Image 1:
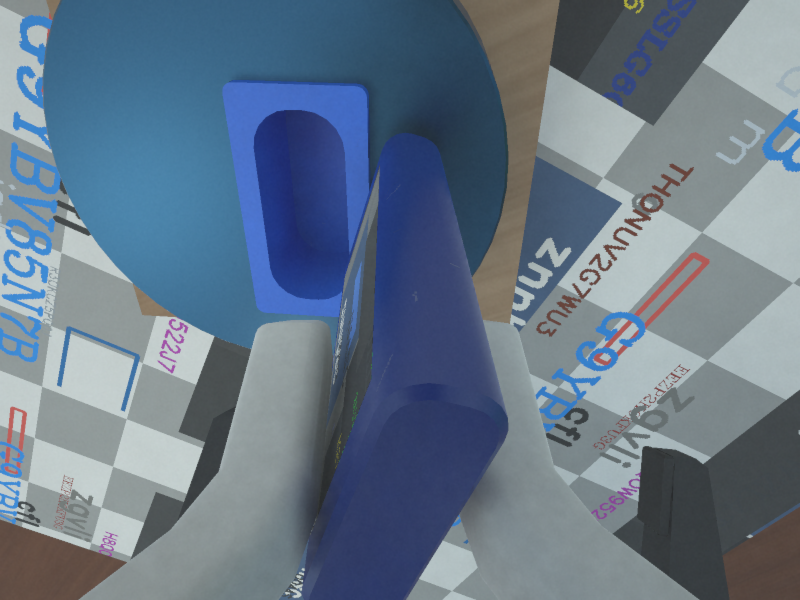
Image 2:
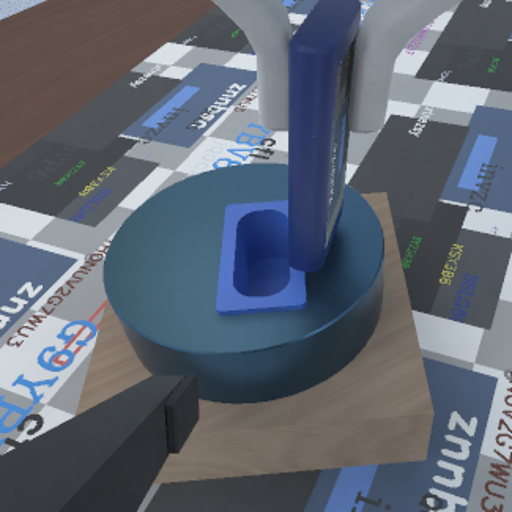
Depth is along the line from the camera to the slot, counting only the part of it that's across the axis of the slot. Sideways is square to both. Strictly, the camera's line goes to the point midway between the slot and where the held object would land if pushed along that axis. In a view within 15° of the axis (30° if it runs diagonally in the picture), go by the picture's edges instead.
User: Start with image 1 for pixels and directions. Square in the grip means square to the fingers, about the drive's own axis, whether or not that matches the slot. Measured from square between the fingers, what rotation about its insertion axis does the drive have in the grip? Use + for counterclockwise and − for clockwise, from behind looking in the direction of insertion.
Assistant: -17°
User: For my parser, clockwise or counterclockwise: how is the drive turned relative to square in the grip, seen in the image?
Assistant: clockwise
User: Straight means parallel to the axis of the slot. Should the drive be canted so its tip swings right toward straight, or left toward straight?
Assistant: Right
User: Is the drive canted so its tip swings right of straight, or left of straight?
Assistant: Left
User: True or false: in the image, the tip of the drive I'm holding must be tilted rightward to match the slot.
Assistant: True
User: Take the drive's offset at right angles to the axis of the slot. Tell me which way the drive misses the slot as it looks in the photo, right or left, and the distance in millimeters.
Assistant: Right, 13.2 millimeters
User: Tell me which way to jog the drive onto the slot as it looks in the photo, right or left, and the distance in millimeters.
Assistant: Left, 13.2 millimeters
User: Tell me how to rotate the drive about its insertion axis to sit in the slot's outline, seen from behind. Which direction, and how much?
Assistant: Counterclockwise, 17 degrees
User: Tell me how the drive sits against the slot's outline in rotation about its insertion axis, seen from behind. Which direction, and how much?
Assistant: Clockwise, 17 degrees
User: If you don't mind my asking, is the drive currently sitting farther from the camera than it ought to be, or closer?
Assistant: closer
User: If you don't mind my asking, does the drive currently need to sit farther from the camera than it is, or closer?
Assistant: farther
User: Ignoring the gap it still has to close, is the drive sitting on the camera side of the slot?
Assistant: Yes
